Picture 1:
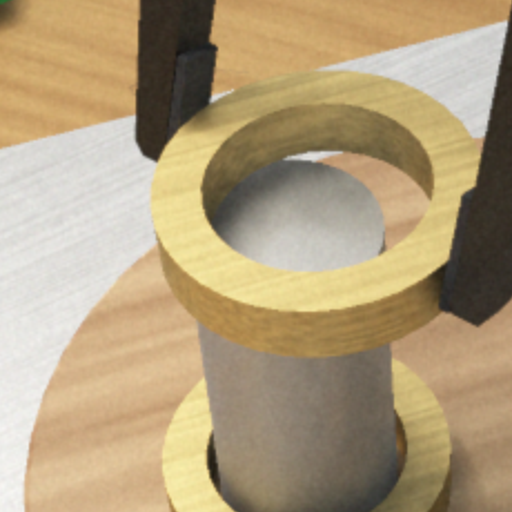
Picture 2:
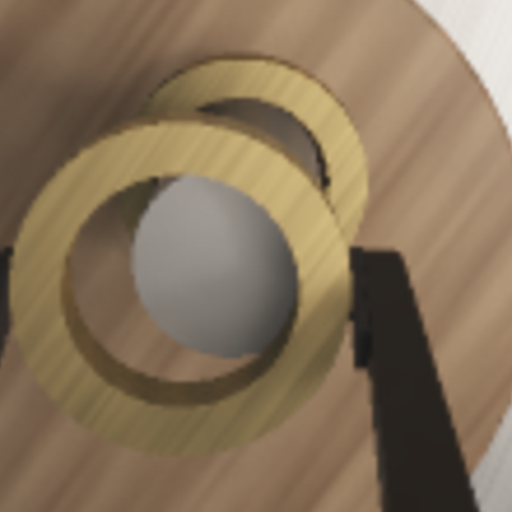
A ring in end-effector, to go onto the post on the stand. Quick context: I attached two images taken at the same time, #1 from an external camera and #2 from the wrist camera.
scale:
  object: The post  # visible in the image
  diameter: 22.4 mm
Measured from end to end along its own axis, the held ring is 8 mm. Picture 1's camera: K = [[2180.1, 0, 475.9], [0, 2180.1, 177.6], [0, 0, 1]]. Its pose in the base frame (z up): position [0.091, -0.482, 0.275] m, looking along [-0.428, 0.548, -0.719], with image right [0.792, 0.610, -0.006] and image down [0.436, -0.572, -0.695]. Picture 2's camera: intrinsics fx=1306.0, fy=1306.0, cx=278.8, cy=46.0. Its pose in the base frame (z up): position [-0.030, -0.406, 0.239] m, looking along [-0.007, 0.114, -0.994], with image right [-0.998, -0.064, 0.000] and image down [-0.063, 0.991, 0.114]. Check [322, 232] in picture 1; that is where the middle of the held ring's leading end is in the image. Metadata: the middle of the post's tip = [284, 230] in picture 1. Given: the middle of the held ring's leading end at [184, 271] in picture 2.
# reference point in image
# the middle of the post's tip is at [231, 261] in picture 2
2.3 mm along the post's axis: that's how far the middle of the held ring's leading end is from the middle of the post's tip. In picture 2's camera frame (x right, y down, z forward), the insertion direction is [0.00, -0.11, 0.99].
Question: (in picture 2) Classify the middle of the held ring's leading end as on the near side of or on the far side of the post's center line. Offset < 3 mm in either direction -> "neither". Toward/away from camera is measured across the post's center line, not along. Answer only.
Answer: neither

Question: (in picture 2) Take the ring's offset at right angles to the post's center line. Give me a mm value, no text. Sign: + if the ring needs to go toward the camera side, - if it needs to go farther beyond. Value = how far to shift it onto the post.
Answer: 1.5

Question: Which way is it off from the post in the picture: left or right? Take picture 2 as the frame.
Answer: Left

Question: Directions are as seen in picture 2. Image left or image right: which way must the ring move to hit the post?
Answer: Image right
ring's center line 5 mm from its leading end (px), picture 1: [319, 201]
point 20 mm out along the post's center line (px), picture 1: [271, 101]
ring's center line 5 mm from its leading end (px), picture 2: [182, 284]
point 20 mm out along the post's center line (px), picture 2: [224, 318]
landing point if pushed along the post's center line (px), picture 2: [186, 266]
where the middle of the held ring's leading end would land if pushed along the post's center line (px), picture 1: [323, 246]
